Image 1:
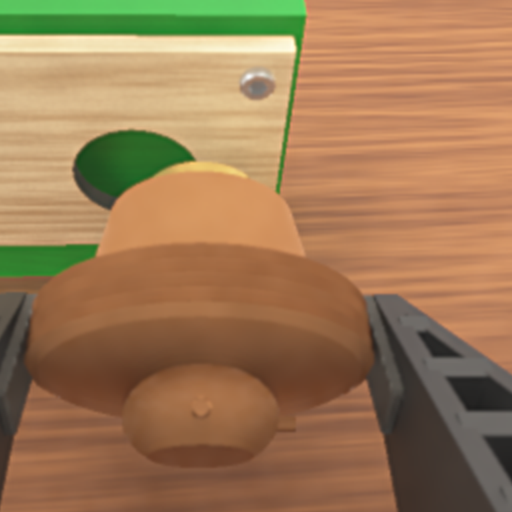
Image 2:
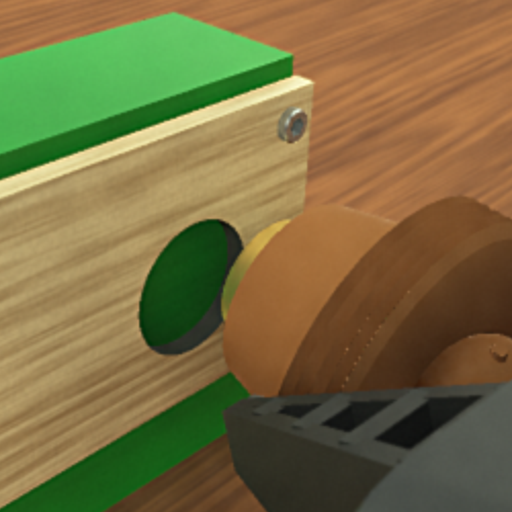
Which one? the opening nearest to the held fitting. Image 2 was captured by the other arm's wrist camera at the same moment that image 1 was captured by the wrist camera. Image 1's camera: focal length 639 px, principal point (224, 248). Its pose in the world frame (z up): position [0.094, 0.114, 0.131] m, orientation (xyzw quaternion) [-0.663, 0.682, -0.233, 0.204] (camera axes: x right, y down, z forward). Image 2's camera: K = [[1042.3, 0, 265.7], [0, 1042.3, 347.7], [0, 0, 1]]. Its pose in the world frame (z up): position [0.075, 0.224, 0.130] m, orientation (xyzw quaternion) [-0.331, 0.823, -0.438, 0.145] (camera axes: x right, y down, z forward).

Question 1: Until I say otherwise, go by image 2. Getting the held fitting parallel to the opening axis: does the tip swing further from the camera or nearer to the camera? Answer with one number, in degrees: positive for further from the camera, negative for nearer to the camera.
3

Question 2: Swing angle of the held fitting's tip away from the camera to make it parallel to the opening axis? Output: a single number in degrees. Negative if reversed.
3

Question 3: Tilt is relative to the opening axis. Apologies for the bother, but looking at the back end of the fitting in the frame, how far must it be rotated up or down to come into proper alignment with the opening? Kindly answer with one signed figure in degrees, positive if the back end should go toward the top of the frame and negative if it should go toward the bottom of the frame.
+5°

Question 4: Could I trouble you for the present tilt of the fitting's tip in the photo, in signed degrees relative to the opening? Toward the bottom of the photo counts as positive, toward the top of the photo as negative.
-5°

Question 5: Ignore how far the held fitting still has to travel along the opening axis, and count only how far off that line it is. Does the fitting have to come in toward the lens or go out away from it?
in
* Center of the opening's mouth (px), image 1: (136, 176)
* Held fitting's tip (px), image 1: (201, 196)
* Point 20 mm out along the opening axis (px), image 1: (131, 264)
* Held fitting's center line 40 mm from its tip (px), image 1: (200, 413)
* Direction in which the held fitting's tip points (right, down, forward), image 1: [-0.02, -0.86, 0.51]
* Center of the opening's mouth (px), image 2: (193, 288)
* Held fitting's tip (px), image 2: (266, 276)
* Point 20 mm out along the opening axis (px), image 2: (288, 340)
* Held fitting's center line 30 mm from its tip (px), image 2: (409, 370)
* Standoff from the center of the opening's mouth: 5 mm
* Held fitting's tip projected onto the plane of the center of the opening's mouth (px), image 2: (245, 265)
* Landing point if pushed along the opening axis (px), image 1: (201, 177)
